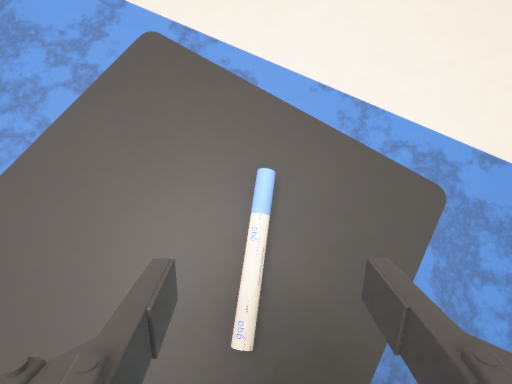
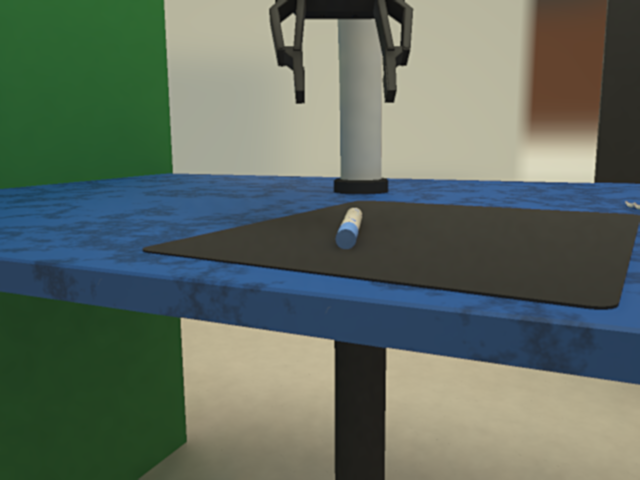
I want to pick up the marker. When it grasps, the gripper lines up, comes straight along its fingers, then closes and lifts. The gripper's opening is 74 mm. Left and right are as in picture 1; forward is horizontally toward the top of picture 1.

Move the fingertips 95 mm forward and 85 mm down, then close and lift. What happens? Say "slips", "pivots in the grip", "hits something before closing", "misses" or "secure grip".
misses

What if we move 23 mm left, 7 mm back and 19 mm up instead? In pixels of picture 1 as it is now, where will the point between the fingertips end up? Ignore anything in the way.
[204, 299]

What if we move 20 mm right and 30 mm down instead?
[305, 280]
